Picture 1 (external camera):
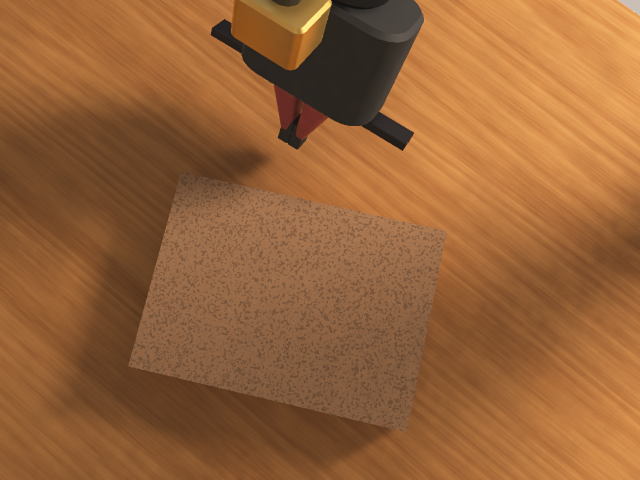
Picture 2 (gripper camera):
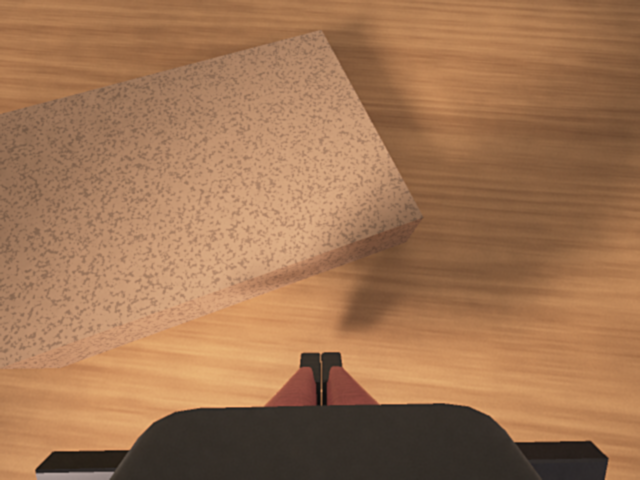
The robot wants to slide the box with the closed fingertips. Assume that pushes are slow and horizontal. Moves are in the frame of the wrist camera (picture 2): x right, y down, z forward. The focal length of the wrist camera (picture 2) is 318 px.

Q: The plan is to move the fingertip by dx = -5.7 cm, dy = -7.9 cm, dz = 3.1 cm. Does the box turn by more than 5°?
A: No.

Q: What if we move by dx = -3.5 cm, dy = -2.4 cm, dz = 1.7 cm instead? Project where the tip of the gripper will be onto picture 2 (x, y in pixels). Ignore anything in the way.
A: [241, 297]

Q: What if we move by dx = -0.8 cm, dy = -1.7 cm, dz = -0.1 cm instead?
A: [300, 322]

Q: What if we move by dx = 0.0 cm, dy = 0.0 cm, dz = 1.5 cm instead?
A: [320, 352]

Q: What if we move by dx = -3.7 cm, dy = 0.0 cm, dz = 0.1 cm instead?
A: [225, 365]

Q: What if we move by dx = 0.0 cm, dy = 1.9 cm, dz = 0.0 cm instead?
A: [321, 416]
